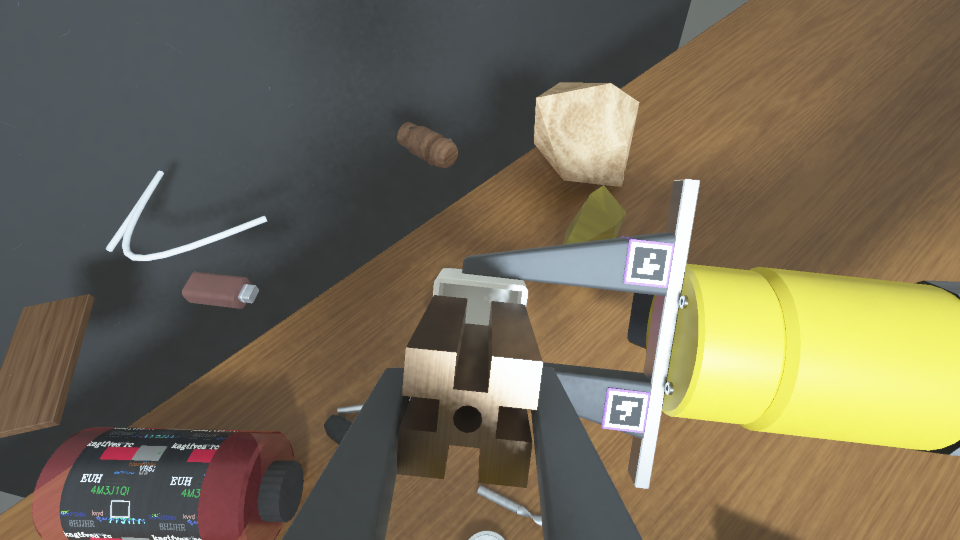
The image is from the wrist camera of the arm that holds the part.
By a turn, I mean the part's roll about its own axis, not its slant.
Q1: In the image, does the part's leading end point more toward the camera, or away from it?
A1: Away
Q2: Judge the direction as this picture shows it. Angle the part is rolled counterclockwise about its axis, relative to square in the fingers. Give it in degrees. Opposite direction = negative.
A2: -7
